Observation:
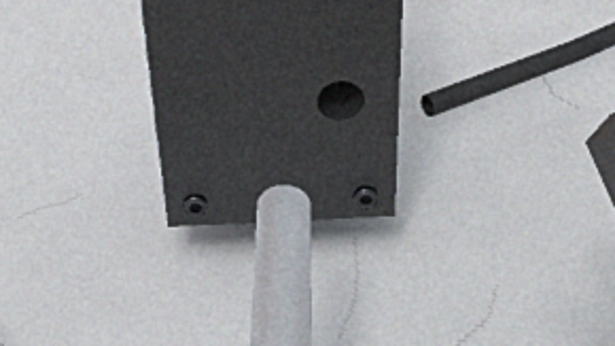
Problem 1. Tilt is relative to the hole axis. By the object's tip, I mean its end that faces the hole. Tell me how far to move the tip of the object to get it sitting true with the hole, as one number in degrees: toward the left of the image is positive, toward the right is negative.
3°
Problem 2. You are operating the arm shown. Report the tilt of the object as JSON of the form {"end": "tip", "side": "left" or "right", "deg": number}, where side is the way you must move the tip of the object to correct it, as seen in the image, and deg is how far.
{"end": "tip", "side": "left", "deg": 3}
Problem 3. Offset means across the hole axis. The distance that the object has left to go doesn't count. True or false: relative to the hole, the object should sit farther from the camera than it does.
True
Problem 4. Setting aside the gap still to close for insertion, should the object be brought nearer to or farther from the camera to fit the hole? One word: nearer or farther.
farther
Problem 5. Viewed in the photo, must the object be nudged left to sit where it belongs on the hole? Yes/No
No
